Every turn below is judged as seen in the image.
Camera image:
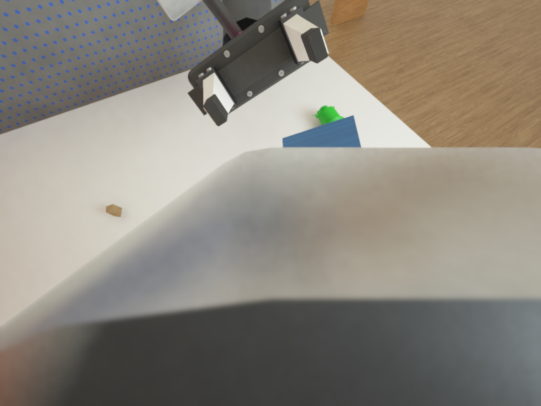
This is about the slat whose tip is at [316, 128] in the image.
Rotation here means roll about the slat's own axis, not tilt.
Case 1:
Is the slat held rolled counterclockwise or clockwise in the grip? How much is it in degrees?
counterclockwise, 25°
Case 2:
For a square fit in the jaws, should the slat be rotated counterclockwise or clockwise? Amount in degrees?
clockwise, 25°
